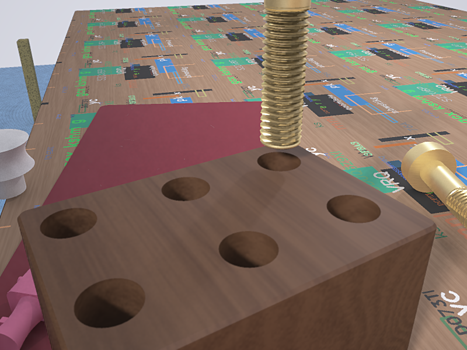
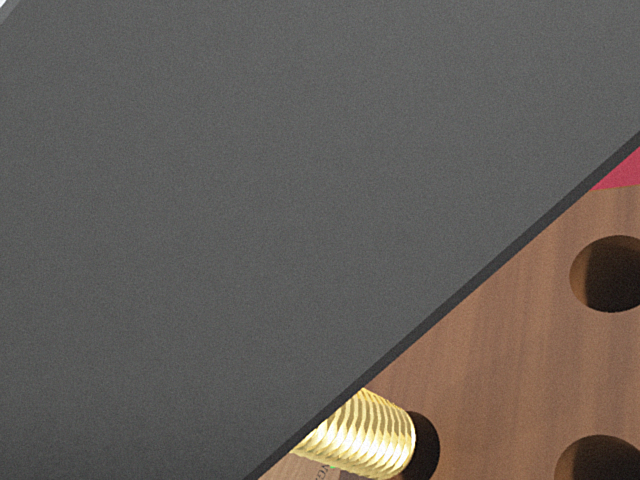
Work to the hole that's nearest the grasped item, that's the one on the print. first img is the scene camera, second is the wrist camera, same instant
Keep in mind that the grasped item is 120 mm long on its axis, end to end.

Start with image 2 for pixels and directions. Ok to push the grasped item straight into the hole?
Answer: Yes. It's lined up and straight, so guide it straight in.
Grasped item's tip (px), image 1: (280, 141)
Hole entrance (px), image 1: (278, 161)
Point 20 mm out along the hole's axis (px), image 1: (280, 123)
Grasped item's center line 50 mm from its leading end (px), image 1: (285, 34)
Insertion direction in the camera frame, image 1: [0.01, 0.89, 0.46]
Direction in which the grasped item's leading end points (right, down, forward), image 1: [0.01, 0.89, 0.47]
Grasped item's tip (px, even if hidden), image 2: (384, 441)
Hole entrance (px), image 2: (404, 450)
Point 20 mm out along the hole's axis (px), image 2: (364, 433)
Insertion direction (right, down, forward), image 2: [0.60, 0.44, 0.67]
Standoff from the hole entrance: 10.6 mm
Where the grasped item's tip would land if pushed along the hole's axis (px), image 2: (404, 449)
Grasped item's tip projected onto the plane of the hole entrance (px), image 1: (279, 161)
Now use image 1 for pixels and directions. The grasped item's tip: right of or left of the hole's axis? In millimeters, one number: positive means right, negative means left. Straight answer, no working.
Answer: 0.2
